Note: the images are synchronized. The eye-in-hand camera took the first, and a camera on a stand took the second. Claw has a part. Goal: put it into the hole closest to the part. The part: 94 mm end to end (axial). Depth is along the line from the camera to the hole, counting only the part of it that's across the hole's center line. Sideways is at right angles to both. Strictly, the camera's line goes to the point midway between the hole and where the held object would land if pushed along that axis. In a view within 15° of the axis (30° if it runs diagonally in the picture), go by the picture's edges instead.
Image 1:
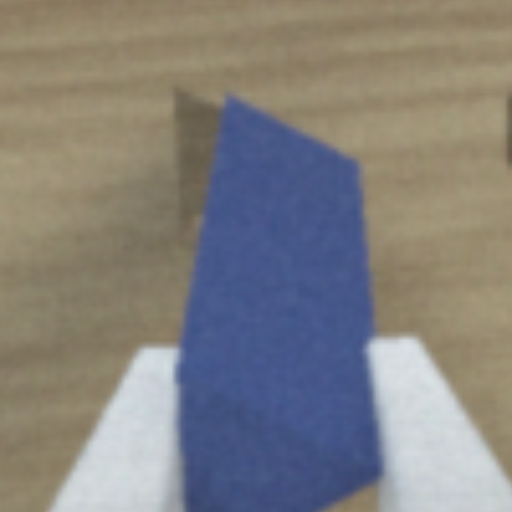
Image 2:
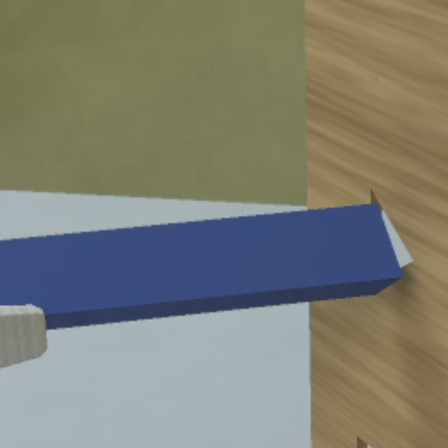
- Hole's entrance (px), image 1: (221, 157)
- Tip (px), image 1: (272, 164)
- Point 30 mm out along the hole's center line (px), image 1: (260, 229)
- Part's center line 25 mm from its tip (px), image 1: (268, 222)
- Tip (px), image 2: (385, 258)
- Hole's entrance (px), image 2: (384, 244)
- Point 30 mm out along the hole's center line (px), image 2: (244, 271)
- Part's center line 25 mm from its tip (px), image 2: (258, 271)
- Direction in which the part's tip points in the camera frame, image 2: [0.98, -0.12, 0.16]
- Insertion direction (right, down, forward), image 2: [0.92, -0.22, 0.31]
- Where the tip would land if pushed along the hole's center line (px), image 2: (399, 255)
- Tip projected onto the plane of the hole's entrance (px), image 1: (268, 157)

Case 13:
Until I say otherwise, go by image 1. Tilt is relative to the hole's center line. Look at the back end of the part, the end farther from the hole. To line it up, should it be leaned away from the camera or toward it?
Away

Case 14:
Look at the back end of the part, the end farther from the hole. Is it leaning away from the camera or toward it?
Toward it

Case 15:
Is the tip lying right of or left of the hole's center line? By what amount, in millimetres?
5.1 mm right

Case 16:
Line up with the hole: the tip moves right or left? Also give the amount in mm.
5.1 mm left

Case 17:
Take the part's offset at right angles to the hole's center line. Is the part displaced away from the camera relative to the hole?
Yes

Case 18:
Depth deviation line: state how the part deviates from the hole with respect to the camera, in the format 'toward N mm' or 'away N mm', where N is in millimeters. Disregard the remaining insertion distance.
away 3.1 mm
